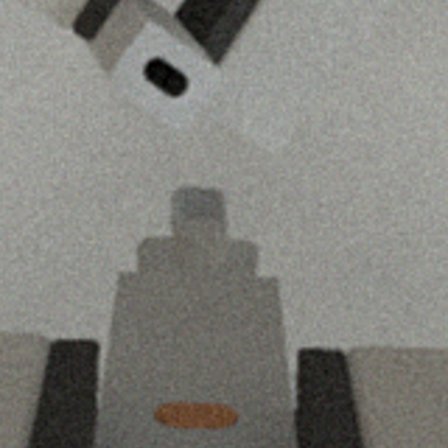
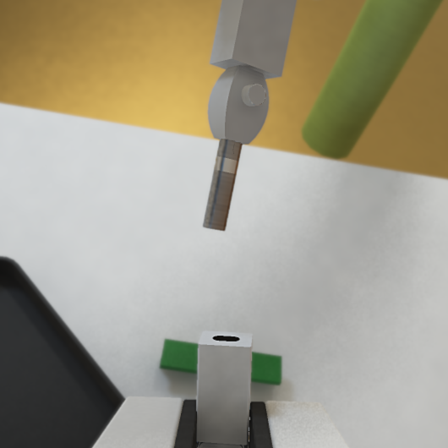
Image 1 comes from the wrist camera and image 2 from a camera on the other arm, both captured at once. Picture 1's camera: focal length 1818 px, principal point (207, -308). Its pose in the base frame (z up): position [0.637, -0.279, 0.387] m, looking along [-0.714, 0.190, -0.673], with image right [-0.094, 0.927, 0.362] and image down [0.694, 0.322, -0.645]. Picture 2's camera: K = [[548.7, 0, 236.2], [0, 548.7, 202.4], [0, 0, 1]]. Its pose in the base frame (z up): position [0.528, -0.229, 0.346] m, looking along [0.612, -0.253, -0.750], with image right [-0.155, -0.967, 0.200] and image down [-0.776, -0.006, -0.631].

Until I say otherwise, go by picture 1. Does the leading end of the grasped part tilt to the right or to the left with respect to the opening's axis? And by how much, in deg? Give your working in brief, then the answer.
Leading end at (198, 200)
30 mm back along its center line: (195, 383)
If it were straight, that would be at (310, 379)
The difference has a component of 112.7 px to the left
At about 19.51 px/mm, that's 112.7 / 19.51 = 5.8 mm
Its back end leans asin(5.8 / 30) = 11° that way, so its leading end points to the right
Answer: 11° right
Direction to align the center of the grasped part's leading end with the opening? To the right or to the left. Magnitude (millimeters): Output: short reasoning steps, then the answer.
Leading end at (198, 200), opening at (165, 77)
Gap along the axis ≈ 14.8 mm
Pushed straight in, it lands at (161, 140)
Its miss has a component of 4.6 px to the left
Scale that way ≈ 13.25 px/mm
Offset = 4.6 / 13.25 = 0.3 mm
Answer: 0.3 mm right
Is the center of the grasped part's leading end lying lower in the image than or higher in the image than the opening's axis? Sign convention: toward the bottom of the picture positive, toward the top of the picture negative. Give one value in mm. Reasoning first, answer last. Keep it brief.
Leading end at (198, 200), opening at (165, 77)
Gap along the axis ≈ 14.8 mm
Pushed straight in, it lands at (161, 140)
Its miss has a component of 62.8 px toward the bottom of the picture
Scale that way ≈ 13.33 px/mm
Offset = 62.8 / 13.33 = 4.7 mm
Answer: +4.7
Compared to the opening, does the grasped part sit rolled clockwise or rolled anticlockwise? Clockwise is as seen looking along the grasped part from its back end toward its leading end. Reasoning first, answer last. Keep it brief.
Across its leading end, its midline runs from (171, 199) to (225, 201)
Matched to the opening, that would run from (177, 183) to (219, 216)
So it's rolled about 35° anticlockwise
Answer: anticlockwise
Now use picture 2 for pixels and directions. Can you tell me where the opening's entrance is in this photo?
(226, 338)
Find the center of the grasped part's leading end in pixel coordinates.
(213, 229)
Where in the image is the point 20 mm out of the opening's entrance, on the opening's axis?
(230, 196)
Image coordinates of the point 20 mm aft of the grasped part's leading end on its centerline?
(240, 93)
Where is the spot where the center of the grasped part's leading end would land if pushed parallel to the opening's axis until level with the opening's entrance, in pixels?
(211, 328)
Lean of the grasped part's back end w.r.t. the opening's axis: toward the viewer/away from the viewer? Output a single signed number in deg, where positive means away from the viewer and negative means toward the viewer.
+6
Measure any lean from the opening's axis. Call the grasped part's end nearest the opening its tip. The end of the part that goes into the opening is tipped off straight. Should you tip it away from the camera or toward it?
away
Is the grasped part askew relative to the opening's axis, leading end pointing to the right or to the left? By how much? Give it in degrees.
9° left
